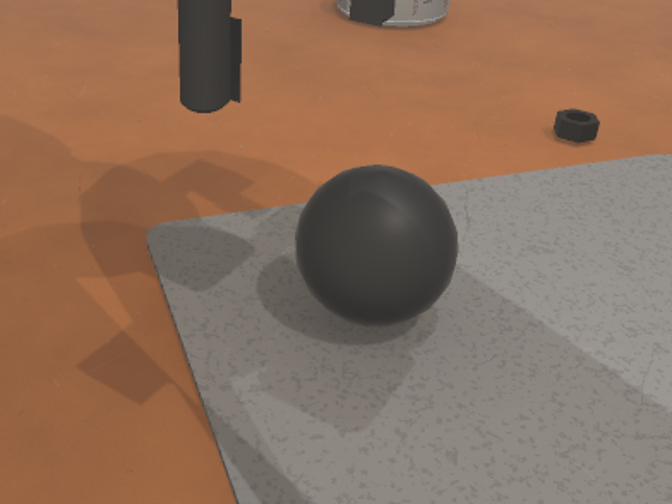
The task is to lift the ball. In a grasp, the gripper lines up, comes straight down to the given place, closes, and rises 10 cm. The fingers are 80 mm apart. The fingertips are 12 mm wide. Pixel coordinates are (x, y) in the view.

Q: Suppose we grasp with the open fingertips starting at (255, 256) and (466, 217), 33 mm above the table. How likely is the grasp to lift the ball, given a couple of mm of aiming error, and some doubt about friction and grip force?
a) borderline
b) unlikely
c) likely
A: c
